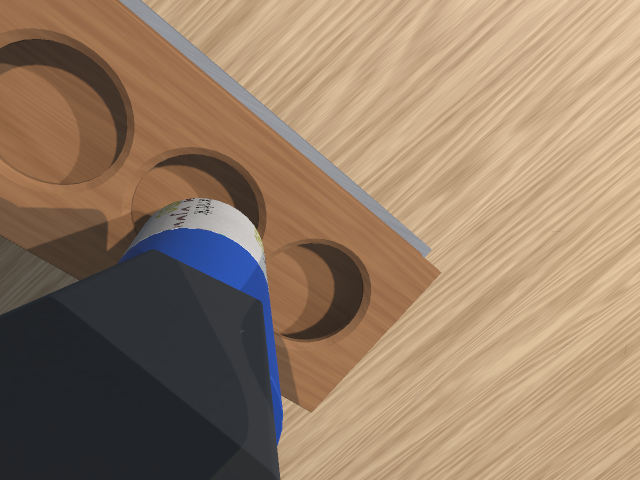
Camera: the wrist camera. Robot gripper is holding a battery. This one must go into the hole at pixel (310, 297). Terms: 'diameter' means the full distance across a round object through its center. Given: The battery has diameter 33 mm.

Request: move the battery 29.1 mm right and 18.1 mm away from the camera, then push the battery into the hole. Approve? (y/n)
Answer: Yes. It's already straight, so go ahead.
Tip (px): [201, 258]
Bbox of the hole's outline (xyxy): [254, 245, 364, 345]
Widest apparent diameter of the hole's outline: 111 px
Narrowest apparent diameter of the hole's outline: 98 px
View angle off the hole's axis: 28.8°
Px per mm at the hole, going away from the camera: 3.0
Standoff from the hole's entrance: 5.0 mm
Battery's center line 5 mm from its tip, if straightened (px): [200, 265]
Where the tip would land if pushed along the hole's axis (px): [203, 251]
